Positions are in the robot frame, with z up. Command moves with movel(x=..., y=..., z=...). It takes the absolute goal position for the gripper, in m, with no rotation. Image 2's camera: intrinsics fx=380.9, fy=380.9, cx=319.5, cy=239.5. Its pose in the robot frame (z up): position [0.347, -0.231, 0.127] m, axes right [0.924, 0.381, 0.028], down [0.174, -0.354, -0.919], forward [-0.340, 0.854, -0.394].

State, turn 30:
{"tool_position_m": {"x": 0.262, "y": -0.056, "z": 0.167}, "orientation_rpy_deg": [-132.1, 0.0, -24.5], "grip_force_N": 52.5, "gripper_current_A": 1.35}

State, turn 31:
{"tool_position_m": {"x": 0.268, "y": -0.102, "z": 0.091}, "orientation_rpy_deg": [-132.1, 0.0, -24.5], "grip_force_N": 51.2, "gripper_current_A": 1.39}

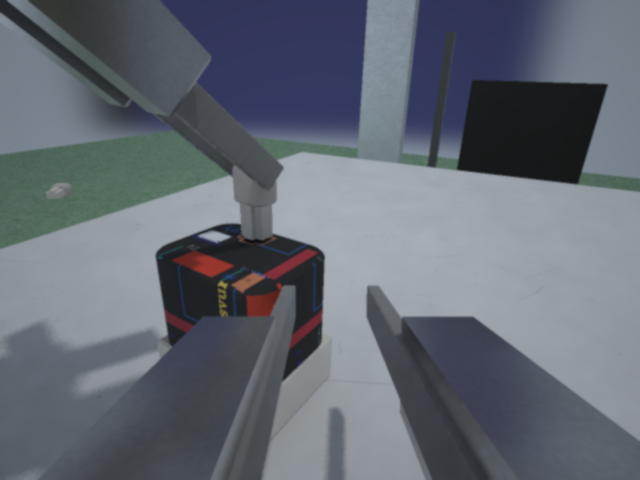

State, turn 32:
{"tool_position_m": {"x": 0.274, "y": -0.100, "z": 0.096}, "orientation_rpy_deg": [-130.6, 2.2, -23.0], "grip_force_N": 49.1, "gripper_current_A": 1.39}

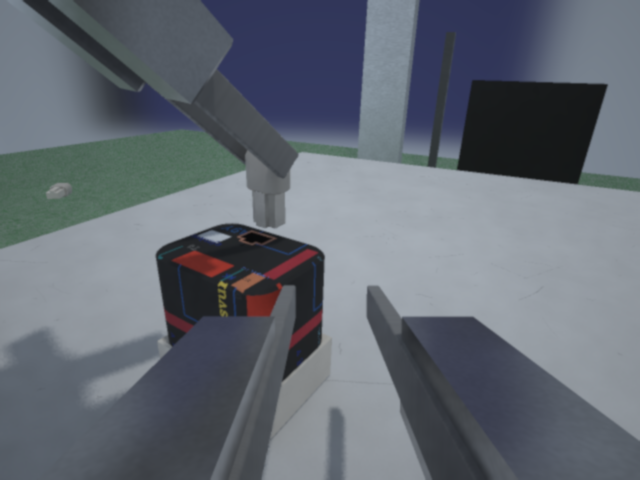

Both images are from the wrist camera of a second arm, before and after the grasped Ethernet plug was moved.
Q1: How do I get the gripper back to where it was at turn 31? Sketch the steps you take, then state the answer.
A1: Now at {"x": 0.274, "y": -0.100, "z": 0.096}
Move by {"x": -0.006, "y": -0.002, "z": -0.005}
x: 0.274 - 0.006 = 0.268
y: -0.100 - 0.002 = -0.102
z: 0.096 - 0.005 = 0.091
=> movel(x=0.268, y=-0.102, z=0.091)
